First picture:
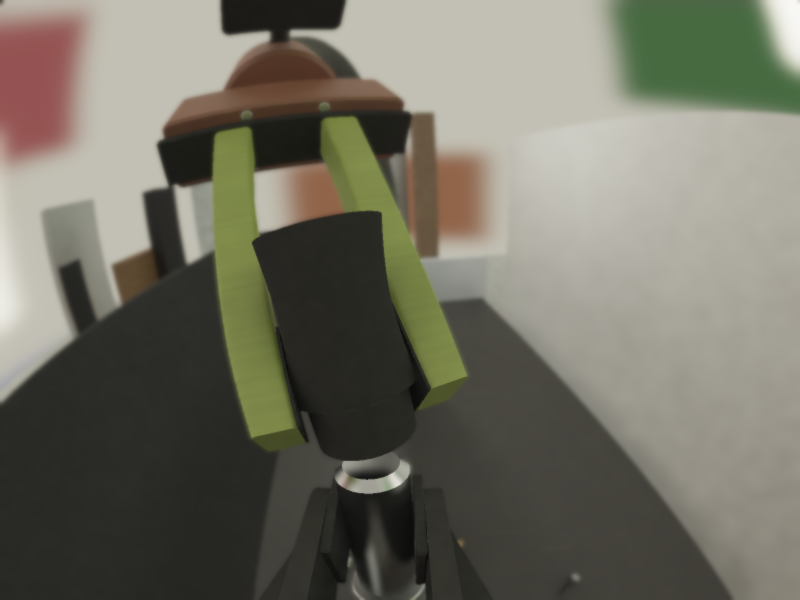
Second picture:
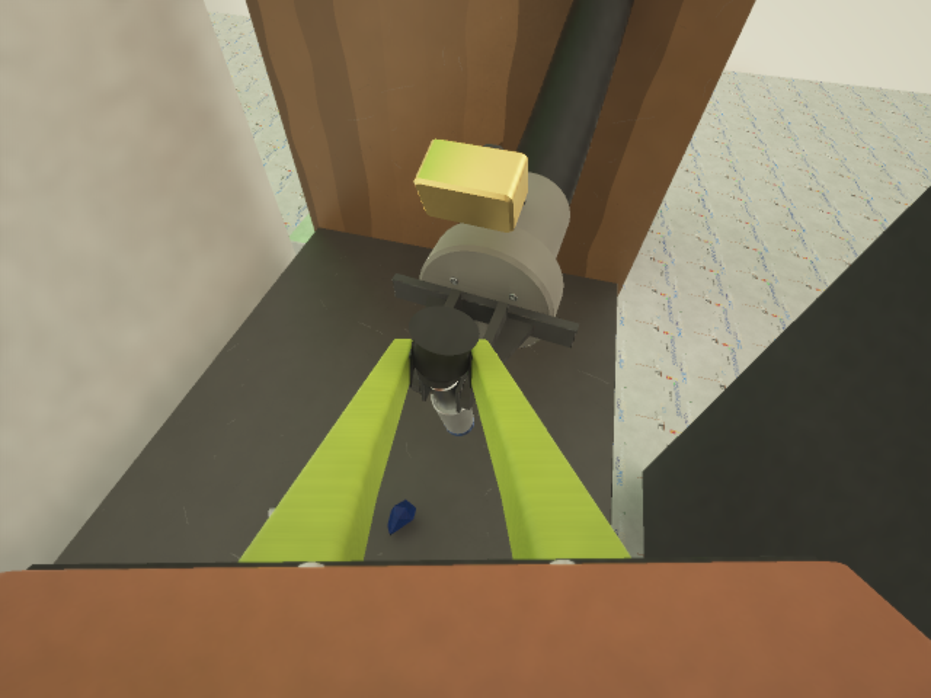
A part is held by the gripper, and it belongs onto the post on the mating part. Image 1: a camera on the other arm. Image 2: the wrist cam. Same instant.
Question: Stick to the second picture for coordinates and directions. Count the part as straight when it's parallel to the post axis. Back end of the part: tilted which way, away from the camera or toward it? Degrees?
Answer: Toward the camera, 4°
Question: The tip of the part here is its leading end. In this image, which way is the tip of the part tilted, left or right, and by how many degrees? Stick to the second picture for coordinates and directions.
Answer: Left, 8 degrees
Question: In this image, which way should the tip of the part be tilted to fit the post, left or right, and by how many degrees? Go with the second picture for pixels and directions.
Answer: Right, 8 degrees
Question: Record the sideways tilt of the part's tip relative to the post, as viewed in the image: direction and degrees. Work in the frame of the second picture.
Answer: Left, 8°
